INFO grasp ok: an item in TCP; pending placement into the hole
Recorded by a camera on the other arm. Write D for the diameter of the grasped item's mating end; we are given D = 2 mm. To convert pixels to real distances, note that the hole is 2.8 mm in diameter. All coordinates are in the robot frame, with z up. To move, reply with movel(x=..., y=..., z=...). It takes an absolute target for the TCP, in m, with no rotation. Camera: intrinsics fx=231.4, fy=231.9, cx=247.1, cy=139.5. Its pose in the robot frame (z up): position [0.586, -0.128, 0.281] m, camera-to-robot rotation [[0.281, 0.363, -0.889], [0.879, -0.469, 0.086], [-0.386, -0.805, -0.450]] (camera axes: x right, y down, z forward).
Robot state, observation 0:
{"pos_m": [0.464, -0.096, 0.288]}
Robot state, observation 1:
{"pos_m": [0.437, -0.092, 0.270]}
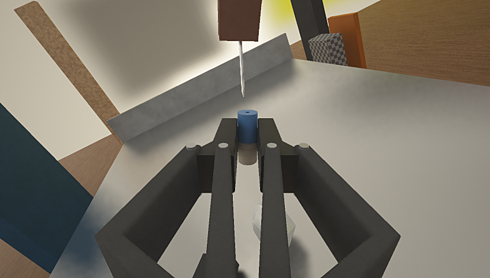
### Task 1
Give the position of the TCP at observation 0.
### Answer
[0.464, -0.096, 0.288]
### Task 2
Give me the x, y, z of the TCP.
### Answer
[0.437, -0.092, 0.270]
